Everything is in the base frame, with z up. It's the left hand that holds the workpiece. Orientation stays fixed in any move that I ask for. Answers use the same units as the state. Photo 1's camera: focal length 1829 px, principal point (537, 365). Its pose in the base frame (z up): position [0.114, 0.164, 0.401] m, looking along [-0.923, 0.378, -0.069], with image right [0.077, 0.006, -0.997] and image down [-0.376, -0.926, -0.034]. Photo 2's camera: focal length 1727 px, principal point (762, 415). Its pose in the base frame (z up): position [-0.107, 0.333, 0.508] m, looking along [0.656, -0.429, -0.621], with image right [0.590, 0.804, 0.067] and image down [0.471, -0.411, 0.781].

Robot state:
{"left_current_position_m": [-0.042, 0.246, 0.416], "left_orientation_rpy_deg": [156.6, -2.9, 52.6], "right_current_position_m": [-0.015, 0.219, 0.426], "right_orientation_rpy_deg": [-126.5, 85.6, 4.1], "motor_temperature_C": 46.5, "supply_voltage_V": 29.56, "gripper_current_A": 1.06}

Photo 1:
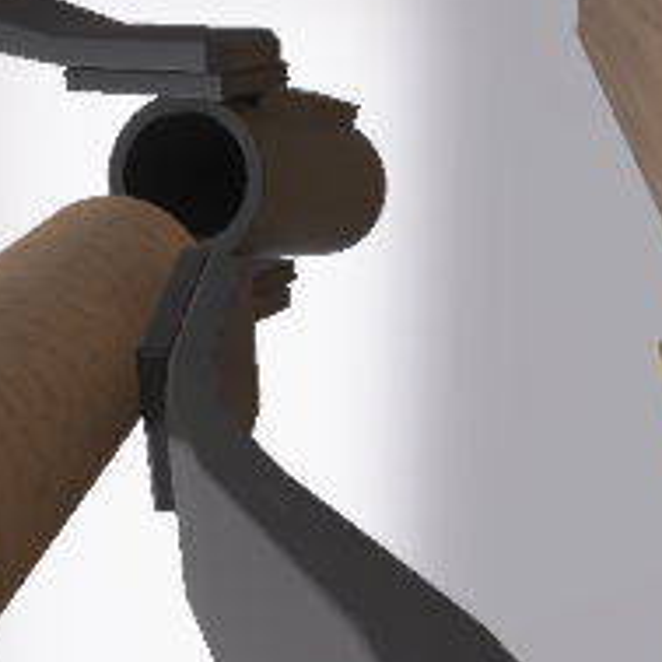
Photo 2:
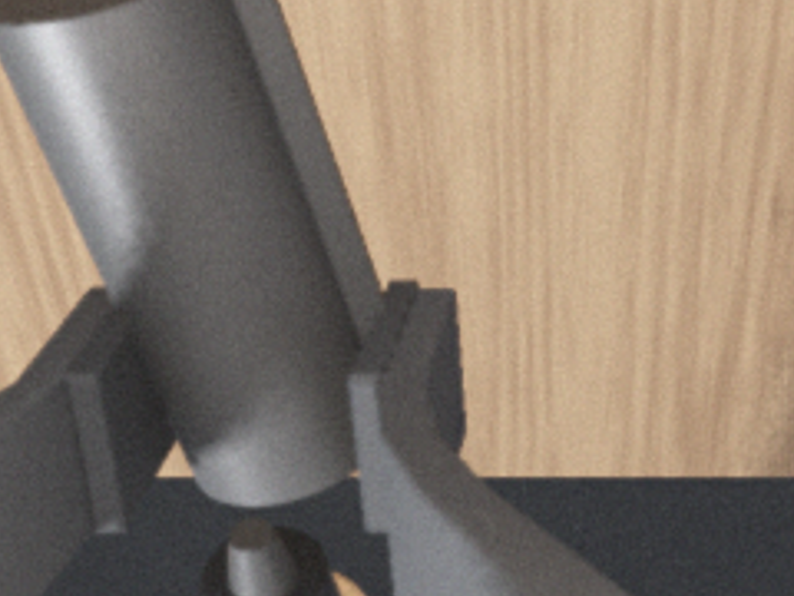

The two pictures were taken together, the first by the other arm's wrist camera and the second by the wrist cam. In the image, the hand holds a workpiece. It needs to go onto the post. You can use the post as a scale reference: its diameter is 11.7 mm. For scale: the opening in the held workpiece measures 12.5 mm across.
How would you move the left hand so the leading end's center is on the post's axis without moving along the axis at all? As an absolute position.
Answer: [-0.045, 0.242, 0.417]

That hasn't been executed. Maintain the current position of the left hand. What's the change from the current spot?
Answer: [0.000, 0.000, 0.000]
